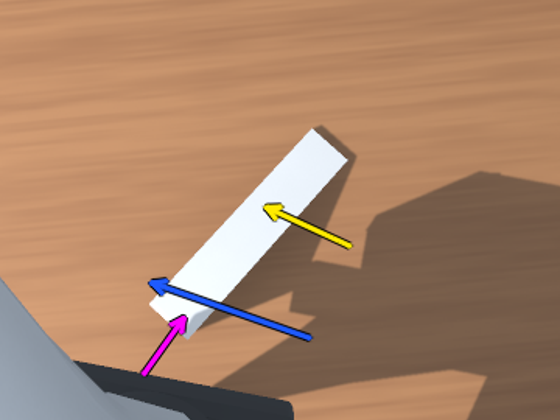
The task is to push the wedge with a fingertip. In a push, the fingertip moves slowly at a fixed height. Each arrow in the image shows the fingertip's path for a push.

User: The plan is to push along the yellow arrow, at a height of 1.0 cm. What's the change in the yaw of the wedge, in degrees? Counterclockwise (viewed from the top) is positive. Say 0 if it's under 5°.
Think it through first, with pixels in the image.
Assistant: The push goes from [349, 245] to [266, 207].
In the image, it goes mostly left.
The center of mass is at [231, 253].
The push's line passes above the center of mass.
Pushing left, above the center of mass, turns it counterclockwise.
Answer: 21
